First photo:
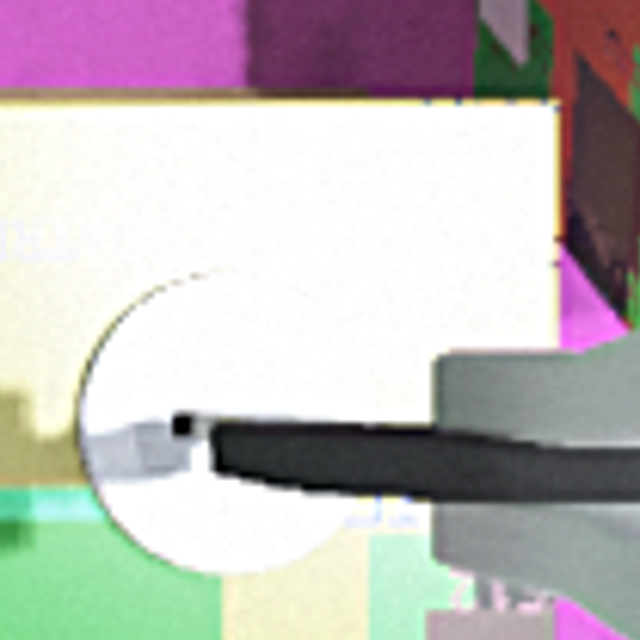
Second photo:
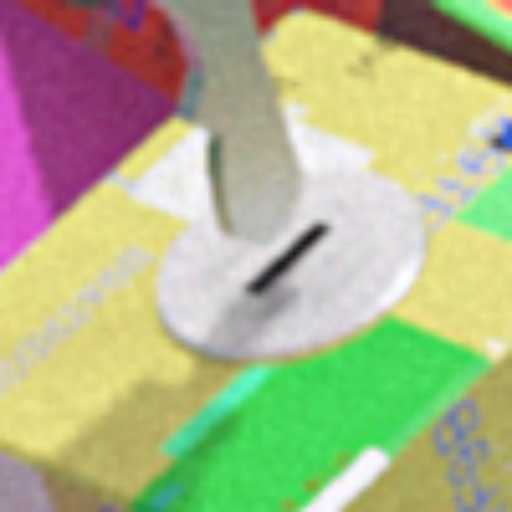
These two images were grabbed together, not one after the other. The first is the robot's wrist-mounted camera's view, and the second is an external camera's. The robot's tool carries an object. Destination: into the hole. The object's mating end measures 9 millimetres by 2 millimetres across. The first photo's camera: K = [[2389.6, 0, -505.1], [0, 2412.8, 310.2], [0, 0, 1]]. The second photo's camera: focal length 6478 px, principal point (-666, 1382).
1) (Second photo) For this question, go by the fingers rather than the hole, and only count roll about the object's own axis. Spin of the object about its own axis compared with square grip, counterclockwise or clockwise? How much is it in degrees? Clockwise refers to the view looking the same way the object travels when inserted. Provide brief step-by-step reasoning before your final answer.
Across its leading end, its midline runs from (258, 244) to (281, 224)
Square in the fingers, that would run from (258, 244) to (281, 224)
So it's rolled about 0°
Answer: 0°
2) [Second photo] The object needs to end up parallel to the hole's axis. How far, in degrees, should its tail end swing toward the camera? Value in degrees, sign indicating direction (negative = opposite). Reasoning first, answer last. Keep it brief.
If it were straight, the object would be seen about 52° from end-on
It's seen about 52° from end-on
Its tail end leans 52 - 52 = 0°
Answer: 0
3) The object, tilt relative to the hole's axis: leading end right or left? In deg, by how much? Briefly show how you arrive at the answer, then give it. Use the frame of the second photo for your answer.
Leading end at (270, 234)
20 mm back along its center line: (206, 47)
If it were straight, that would be at (206, 47)
The difference has a component of 0.0 px right
At about 12.66 px/mm, that's 0.0 / 12.66 = 0.0 mm
Its tail end leans asin(0.0 / 20) = 0° that way
Answer: 0°
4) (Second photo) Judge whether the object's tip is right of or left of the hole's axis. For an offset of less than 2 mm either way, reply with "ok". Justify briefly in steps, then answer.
Leading end at (270, 234), hole at (288, 258)
Gap along the axis ≈ 3.3 mm
Pushed straight in, it lands at (280, 264)
Its miss has a component of 9.4 px left
Scale that way ≈ 12.28 px/mm
Offset = 9.4 / 12.28 = 0.8 mm
Answer: ok
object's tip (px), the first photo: (234, 423)
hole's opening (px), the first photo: (231, 423)
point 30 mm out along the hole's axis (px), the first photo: (379, 443)
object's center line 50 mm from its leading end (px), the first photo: (526, 463)
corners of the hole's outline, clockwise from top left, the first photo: (171, 408), (292, 408), (292, 438), (171, 438)
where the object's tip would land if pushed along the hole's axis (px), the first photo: (220, 421)
